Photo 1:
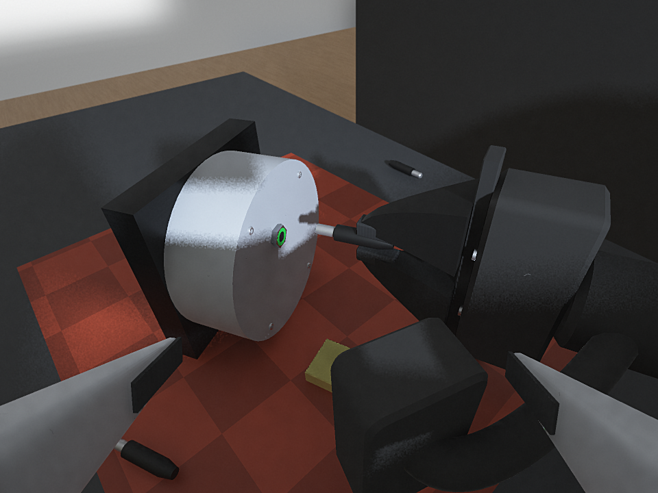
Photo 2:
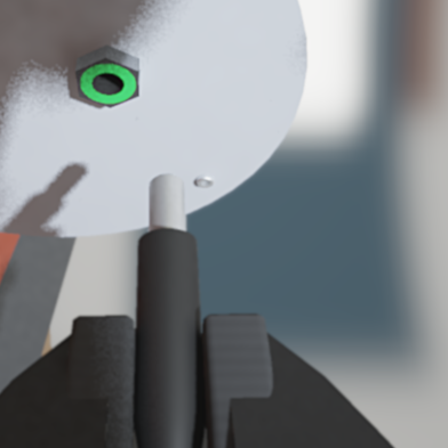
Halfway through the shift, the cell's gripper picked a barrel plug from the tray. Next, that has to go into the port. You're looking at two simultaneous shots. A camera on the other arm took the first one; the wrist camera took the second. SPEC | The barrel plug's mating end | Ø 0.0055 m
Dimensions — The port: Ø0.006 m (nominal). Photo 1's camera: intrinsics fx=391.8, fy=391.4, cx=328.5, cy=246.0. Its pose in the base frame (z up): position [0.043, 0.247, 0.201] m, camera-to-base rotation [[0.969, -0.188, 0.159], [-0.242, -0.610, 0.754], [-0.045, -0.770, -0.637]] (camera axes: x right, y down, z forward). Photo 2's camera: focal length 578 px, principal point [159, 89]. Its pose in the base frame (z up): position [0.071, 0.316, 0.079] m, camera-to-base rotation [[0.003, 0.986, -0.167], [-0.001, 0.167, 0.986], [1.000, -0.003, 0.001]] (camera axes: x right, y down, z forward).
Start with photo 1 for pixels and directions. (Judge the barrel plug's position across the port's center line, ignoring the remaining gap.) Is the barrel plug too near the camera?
Yes

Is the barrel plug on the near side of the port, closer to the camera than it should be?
Yes

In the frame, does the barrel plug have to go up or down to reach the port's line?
It has to go down in the frame.

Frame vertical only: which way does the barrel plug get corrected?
Toward the bottom
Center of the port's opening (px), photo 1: [281, 236]
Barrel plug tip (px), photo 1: [316, 228]
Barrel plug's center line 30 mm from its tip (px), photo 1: [372, 239]
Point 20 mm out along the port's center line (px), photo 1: [315, 243]
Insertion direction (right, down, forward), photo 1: [-0.93, -0.20, 0.30]
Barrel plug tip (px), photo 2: [166, 180]
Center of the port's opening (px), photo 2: [108, 84]
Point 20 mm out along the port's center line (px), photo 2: [100, 173]
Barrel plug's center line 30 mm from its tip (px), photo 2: [169, 385]
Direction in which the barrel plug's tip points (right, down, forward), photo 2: [0.00, -0.71, 0.70]
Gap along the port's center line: 21.3 mm
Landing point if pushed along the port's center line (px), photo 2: [165, 84]
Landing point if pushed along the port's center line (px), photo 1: [279, 221]
